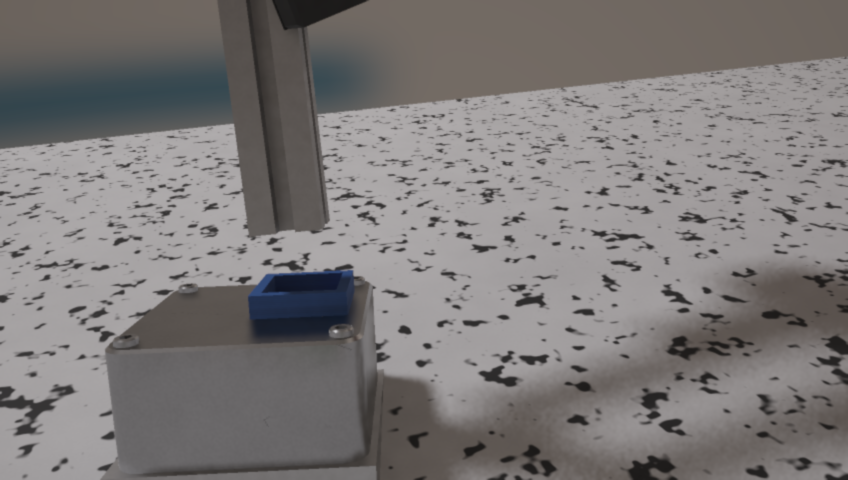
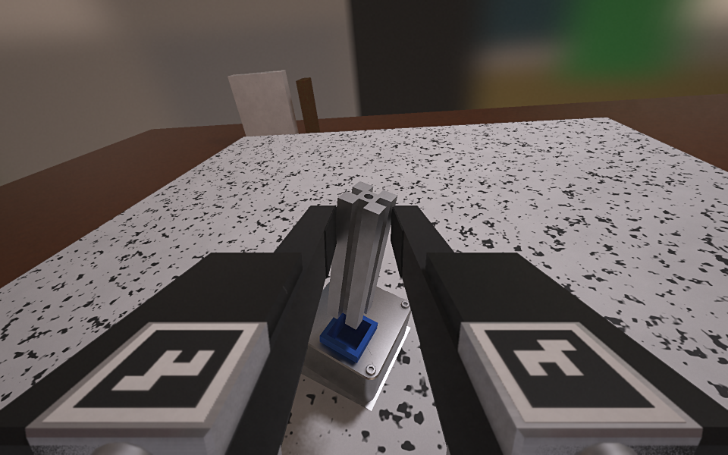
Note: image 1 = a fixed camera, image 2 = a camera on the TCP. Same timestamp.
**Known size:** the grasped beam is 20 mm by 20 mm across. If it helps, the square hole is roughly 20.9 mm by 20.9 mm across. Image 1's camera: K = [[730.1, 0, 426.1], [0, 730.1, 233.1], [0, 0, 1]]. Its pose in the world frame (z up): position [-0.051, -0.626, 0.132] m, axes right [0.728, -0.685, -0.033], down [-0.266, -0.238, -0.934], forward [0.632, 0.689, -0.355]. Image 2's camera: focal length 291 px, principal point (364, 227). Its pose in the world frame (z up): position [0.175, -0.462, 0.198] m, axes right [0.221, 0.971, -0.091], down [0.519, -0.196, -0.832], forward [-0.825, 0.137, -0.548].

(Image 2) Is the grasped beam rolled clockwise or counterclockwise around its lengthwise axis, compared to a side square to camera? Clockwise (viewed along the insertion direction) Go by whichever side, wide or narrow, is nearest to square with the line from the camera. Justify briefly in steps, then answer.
Across its tip, its midline runs from (336, 302) to (364, 317)
Square to the camera, that would run from (333, 306) to (366, 312)
So it's rolled about 23° clockwise
=> Clockwise

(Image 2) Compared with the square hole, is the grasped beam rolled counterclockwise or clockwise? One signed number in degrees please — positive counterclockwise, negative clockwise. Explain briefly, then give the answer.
Across its tip, its midline runs from (336, 302) to (364, 317)
Matched to the square hole, that would run from (335, 302) to (364, 317)
So it's rolled about 0°
=> 0

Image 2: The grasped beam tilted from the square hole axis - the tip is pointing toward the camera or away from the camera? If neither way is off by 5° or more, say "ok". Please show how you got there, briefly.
If it were straight, the grasped beam would be seen about 36° from end-on
It's seen about 38° from end-on
Its tail end leans 38 - 36 = 2° away from the camera, so its tip points toward the camera
=> ok

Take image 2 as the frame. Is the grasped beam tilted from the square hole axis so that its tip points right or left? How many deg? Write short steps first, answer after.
Tip at (349, 309)
50 mm back along its center line: (360, 247)
If it were straight, that would be at (354, 249)
The difference has a component of 6.0 px right
At about 1.99 px/mm, that's 6.0 / 1.99 = 3.0 mm
Its tail end leans asin(3.0 / 50) = 3° that way, so its tip points left
=> Left, 3°

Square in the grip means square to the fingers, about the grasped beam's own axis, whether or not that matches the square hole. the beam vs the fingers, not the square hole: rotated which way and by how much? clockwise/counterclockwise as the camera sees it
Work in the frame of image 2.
clockwise, 28°

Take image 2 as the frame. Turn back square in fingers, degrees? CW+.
-28°

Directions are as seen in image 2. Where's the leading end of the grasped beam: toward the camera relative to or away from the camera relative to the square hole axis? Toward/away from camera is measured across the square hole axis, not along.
Away

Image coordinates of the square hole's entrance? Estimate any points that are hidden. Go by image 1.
(303, 282)

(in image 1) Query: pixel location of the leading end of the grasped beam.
(291, 228)

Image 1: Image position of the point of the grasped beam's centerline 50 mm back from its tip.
(269, 50)

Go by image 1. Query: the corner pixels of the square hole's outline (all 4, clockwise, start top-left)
(274, 275), (342, 272), (336, 289), (261, 293)

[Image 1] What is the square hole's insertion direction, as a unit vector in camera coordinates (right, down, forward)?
[0.04, 0.98, 0.18]

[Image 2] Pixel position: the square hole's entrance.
(349, 329)

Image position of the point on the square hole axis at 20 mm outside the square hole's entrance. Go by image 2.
(351, 310)

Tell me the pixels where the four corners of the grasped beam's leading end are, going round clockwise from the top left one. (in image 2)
(344, 291), (371, 306), (356, 329), (326, 313)

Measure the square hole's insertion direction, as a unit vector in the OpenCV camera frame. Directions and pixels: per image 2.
[-0.07, 0.78, 0.62]

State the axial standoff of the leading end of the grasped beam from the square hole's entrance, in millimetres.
16.4 mm

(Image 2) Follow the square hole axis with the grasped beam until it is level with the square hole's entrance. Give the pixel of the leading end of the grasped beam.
(348, 325)

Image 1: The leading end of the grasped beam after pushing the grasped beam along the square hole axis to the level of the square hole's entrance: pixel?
(295, 284)
